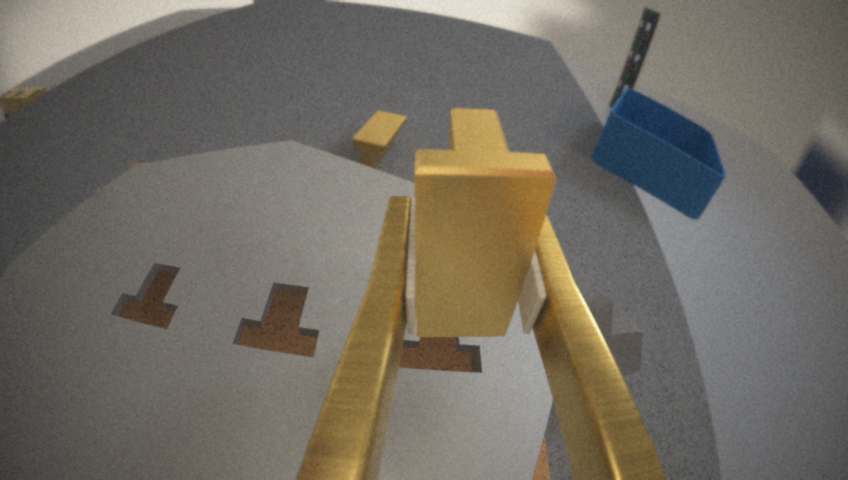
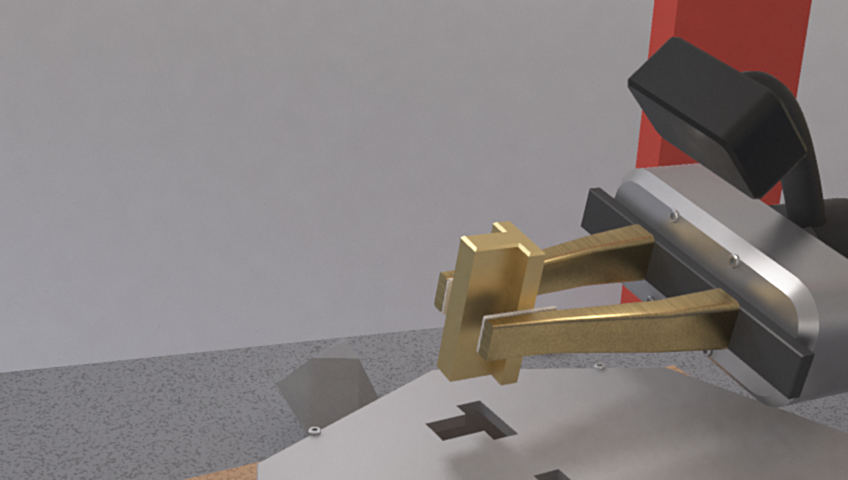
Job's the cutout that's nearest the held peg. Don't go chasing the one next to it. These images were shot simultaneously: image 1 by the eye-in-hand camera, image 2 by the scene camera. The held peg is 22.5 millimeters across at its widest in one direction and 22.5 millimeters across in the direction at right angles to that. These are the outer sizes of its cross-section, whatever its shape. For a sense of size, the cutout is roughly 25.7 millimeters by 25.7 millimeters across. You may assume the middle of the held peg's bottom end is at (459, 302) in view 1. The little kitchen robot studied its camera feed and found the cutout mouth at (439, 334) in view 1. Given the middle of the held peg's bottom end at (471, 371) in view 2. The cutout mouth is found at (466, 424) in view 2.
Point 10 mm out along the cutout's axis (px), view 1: (445, 316)
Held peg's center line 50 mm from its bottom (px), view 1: (480, 139)
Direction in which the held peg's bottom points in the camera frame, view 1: [-0.01, 0.70, 0.72]
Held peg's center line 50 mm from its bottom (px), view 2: (498, 241)
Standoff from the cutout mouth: 1.92 cm
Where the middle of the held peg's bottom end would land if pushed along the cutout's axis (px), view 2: (468, 420)
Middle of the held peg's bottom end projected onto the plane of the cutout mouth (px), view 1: (445, 339)
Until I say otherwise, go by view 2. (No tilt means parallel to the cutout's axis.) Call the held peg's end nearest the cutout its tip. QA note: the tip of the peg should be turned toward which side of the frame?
Right
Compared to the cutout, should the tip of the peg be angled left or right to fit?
Right.
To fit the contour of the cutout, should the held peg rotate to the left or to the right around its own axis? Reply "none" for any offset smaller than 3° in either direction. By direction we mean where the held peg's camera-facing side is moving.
none
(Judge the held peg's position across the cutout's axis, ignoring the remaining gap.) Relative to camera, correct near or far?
Near
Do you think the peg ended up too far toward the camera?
No
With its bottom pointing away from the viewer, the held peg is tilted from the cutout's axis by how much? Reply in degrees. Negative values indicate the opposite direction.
5
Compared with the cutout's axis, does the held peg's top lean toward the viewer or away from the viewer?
Toward
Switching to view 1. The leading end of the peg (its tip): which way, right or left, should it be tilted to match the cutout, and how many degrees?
Left, 7°
